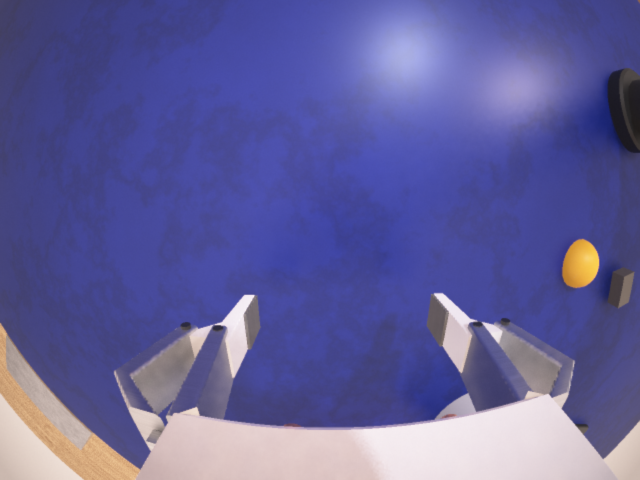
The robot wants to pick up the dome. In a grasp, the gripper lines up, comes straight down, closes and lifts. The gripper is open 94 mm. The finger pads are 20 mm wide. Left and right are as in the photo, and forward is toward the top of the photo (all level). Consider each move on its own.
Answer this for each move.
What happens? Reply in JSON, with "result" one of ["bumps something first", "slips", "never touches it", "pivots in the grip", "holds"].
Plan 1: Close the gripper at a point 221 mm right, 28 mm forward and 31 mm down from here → {"result": "slips"}
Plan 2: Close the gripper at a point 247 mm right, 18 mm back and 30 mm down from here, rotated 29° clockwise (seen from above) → {"result": "bumps something first"}
